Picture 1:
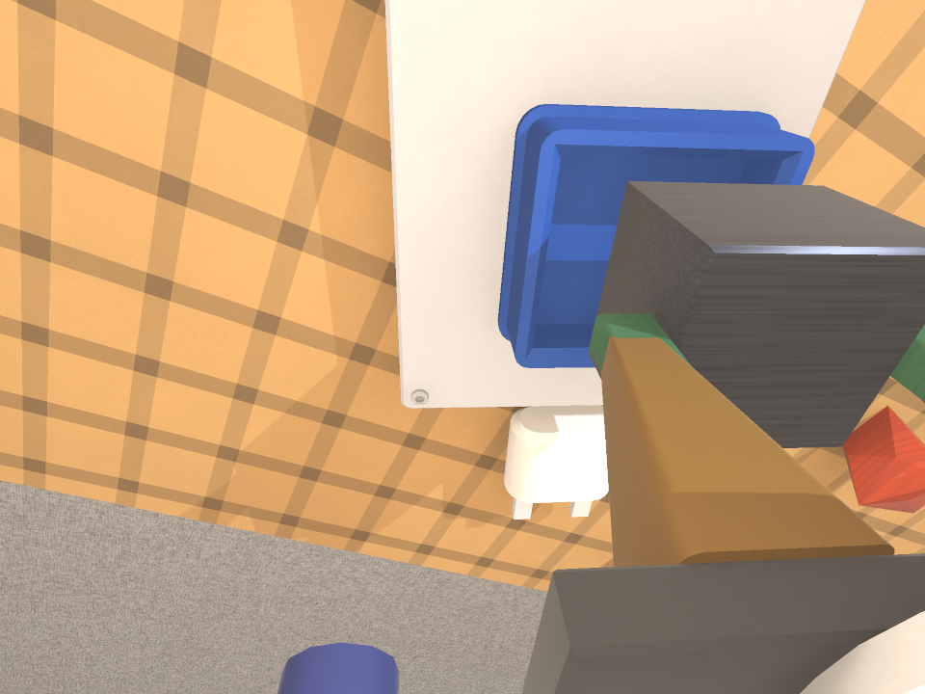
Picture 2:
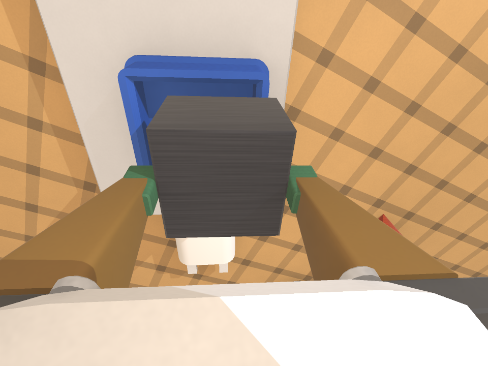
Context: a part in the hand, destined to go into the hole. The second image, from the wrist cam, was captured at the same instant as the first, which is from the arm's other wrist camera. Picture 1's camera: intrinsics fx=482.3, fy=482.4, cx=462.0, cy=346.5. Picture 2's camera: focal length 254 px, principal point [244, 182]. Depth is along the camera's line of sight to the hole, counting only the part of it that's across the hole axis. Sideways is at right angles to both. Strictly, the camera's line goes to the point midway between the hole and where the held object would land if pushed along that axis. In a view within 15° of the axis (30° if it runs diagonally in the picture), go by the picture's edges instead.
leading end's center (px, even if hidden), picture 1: [693, 275]
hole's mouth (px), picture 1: [648, 267]
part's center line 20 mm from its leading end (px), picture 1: [744, 323]
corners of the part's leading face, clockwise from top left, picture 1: [628, 184], [814, 188], [744, 347], [591, 348]
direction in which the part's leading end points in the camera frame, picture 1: [-0.07, -0.56, 0.83]
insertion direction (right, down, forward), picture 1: [-0.07, -0.56, 0.83]
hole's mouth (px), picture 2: [199, 140]
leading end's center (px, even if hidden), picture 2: [223, 145]
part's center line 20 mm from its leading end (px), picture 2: [223, 170]
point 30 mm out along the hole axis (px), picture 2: [191, 181]
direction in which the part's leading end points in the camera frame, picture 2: [-0.07, -0.56, 0.83]
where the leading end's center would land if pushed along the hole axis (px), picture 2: [223, 143]
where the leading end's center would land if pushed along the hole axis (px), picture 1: [690, 272]
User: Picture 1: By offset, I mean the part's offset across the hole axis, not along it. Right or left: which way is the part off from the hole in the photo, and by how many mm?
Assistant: Right, 5.1 mm
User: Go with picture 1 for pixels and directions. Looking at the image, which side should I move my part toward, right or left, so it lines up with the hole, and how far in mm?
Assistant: Left, 5.1 mm
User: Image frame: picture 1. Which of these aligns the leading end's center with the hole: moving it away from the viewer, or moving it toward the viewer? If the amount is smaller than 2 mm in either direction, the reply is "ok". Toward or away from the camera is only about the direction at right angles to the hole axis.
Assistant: toward
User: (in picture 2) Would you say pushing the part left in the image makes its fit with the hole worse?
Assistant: No
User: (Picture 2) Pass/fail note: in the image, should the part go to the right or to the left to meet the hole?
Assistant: To the left
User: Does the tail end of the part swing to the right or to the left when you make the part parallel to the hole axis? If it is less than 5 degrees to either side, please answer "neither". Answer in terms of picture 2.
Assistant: neither
